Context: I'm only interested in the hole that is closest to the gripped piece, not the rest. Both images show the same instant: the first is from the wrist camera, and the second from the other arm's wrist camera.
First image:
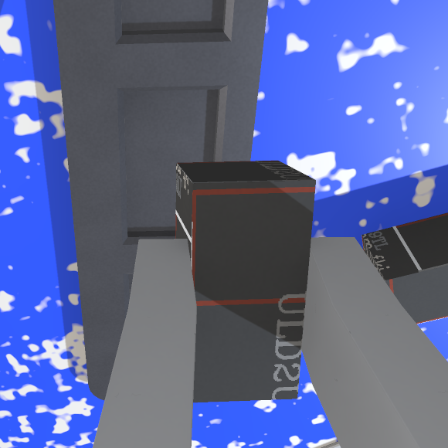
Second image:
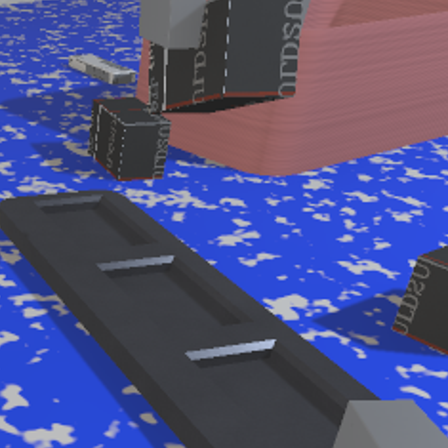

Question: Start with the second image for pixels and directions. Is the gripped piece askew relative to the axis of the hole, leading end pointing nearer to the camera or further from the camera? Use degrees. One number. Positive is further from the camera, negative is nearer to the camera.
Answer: -18
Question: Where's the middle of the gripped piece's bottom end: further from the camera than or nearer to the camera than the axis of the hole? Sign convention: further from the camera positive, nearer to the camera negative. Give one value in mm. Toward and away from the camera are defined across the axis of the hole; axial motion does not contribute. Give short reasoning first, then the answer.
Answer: The second image: leading end at (216, 105), hole at (170, 291)
The first image: leading end at (223, 259), hole at (170, 172)
Let g be the gap along the axis, d the offset away from the second image's camera, and s the offset to the right in the second image
s ≈ 3.6 mm
In the second image it looks 51.7 mm out along the axis: 0.91 g + 0.41 d = 51.7
In the first image it looks 19.9 mm out along the axis: 0.48 g - 0.68 d + 0.55 s = 19.9
Solving: g = 52.1 mm, d = 10.4 mm
Answer: 10.4
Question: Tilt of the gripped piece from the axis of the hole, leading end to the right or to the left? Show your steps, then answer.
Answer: Leading end at (216, 105)
20 mm back along its center line: (220, 26)
If it were straight, that would be at (230, 25)
The difference has a component of 10.3 px to the left
At about 3.8 px/mm, that's 10.3 / 3.8 = 2.7 mm
Its tail end leans asin(2.7 / 20) = 8° that way, so its leading end points to the right
Answer: Right
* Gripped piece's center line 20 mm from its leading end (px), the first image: (243, 290)
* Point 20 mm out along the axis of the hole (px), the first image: (174, 208)
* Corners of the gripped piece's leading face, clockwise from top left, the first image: (176, 162), (278, 160), (266, 346), (174, 349)
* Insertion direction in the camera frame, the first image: [0.00, -0.63, 0.77]
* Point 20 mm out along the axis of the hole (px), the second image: (181, 228)
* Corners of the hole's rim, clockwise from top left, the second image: (102, 265), (172, 257), (246, 319), (168, 330)
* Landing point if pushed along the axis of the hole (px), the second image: (184, 279)
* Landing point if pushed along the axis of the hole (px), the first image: (201, 149)
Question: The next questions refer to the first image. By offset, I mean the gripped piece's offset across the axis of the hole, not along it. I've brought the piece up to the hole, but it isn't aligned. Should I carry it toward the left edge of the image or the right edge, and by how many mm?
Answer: The left edge, 9.5 mm
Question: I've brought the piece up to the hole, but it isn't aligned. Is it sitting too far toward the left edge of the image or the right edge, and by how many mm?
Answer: The right edge, 9.5 mm
